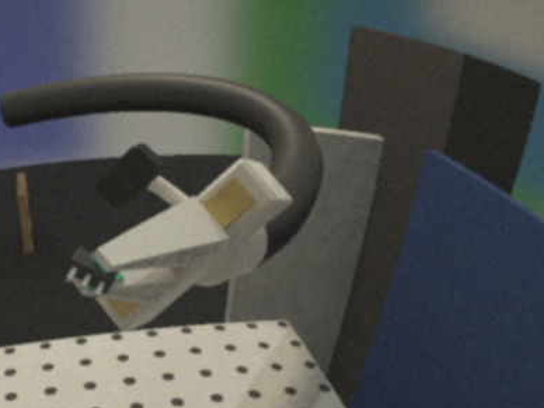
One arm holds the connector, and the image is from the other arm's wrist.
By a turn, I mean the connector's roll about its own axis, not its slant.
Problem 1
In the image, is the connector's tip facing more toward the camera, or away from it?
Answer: toward
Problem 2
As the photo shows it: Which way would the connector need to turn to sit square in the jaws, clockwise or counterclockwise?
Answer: clockwise
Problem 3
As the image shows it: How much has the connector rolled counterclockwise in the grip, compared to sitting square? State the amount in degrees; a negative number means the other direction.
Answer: +11
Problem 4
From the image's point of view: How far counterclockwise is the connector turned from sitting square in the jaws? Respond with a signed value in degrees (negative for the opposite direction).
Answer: +11
